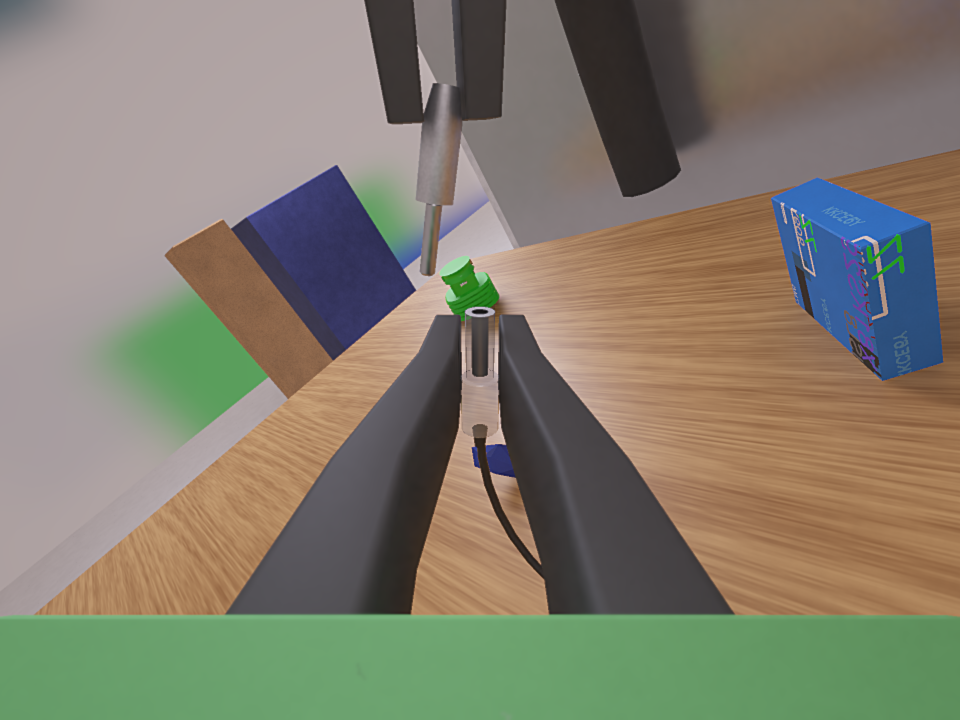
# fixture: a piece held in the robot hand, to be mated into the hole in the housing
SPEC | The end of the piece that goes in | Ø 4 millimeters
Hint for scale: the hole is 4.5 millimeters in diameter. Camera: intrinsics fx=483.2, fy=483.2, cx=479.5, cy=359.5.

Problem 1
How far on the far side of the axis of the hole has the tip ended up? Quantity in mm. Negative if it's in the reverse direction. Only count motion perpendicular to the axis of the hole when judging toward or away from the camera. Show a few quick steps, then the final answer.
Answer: Tip at (427, 274), hole at (480, 311)
Gap along the axis ≈ 9.4 mm
Pushed straight in, it lands at (428, 309)
Its miss has a component of 3.2 px away from the camera
Scale that way ≈ 1.27 px/mm
Offset = 3.2 / 1.27 = 2.5 mm
So: 2.5

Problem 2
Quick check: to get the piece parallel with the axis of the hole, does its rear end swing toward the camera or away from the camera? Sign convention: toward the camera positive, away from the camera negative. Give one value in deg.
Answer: 0

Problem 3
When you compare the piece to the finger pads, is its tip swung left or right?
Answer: Left

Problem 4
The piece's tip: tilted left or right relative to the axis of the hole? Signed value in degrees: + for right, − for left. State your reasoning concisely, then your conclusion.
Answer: Tip at (427, 274)
30 mm back along its center line: (439, 148)
If it were straight, that would be at (421, 146)
The difference has a component of 18.7 px right
At about 4.36 px/mm, that's 18.7 / 4.36 = 4.3 mm
Its rear end leans asin(4.3 / 30) = 8° that way, so its tip points left
So: -8

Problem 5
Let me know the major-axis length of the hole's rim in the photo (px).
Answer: 17

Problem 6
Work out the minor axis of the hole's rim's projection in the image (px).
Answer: 6

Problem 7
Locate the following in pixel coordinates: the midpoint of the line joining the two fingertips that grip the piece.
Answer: (443, 121)

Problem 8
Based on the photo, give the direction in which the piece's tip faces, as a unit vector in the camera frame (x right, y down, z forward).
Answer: [-0.14, 0.90, 0.41]
